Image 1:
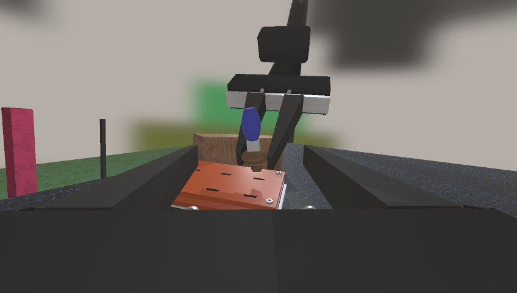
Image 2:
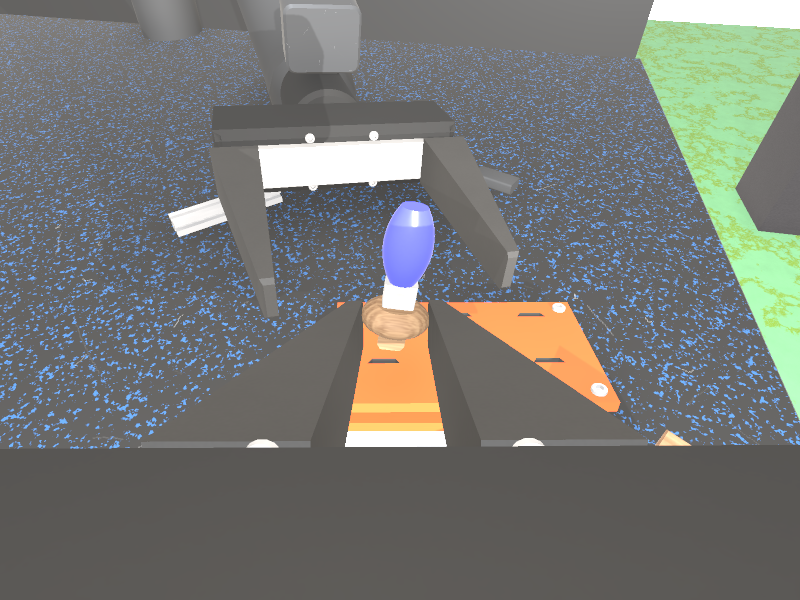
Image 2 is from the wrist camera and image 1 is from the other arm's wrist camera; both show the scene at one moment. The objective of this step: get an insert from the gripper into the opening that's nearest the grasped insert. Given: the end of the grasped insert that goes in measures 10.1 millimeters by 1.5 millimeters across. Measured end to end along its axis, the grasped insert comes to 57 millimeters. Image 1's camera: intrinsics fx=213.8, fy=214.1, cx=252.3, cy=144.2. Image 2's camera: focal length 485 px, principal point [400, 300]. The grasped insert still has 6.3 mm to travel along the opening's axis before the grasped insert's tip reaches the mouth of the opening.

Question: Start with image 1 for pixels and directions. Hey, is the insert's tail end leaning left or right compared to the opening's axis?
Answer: left
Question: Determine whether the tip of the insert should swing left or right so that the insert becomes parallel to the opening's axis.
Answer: left
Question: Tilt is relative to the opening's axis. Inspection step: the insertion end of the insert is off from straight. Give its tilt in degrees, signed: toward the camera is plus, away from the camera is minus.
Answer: 2°
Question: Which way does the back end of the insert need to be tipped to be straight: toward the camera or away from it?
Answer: The back end needs to be tipped toward the camera.
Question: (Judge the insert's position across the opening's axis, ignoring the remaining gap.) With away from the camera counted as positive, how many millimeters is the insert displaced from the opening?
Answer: 1.2 mm
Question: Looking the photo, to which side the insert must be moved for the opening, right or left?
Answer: Right
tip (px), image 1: [256, 172]
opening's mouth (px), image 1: [258, 178]
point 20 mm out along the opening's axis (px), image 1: [259, 158]
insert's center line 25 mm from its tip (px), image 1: [253, 145]
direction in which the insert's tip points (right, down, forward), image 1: [0.11, 0.96, 0.27]
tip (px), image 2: [389, 349]
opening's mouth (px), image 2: [383, 360]
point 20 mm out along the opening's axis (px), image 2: [382, 318]
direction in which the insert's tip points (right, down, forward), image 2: [-0.15, 0.82, 0.55]
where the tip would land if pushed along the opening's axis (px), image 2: [389, 361]
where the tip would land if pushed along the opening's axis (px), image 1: [256, 178]
